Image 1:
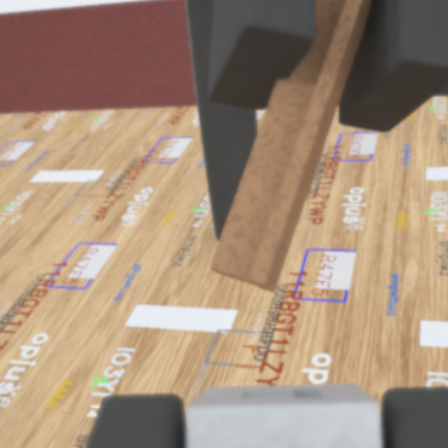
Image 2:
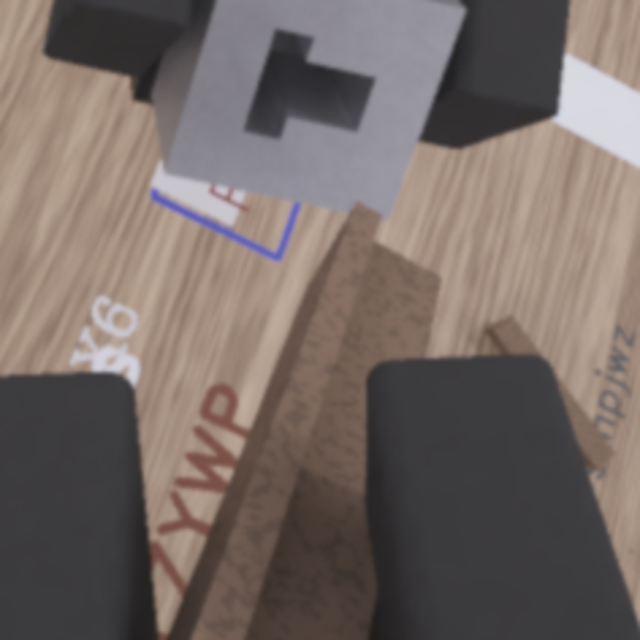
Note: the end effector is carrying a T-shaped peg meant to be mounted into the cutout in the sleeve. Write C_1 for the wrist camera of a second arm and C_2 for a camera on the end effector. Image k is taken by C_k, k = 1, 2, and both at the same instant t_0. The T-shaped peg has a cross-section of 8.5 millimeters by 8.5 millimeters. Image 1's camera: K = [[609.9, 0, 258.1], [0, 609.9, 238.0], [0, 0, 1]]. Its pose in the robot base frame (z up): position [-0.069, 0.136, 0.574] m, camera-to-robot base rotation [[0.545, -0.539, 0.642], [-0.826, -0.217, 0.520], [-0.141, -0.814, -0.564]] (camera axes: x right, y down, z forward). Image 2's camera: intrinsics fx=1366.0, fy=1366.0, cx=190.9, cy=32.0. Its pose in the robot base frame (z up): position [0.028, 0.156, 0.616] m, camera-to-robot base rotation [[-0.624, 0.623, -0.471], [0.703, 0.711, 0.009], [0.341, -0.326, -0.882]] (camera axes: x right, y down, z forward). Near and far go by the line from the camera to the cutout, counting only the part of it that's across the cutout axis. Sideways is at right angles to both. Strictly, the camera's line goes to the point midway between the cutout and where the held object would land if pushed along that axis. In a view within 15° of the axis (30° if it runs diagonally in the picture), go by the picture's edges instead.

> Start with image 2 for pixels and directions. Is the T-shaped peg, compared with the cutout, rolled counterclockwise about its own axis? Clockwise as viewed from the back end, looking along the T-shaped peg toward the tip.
No
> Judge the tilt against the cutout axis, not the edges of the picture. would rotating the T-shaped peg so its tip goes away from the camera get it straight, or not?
no
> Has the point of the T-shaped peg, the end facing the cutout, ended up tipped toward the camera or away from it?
Away from it
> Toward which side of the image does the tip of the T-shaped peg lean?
Right
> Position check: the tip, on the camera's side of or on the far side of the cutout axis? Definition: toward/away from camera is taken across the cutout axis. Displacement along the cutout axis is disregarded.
Far side
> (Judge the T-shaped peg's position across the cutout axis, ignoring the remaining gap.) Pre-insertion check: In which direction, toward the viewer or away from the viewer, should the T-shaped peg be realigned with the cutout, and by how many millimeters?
Toward the viewer, 9.0 mm
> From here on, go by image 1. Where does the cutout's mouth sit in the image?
x=282, y=393
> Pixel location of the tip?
x=241, y=279
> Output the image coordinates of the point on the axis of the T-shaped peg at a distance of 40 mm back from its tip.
x=329, y=25
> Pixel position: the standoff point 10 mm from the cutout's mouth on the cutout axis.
x=279, y=311
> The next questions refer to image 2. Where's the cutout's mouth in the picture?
x=313, y=93
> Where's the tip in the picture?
x=380, y=270
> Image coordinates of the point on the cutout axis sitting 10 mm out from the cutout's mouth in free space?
x=335, y=144
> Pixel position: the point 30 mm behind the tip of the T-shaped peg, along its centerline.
x=307, y=512
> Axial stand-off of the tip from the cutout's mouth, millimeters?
14.7 mm
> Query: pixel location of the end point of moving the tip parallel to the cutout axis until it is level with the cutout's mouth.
x=343, y=182
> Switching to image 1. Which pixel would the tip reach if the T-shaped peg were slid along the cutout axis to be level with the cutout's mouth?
x=243, y=388
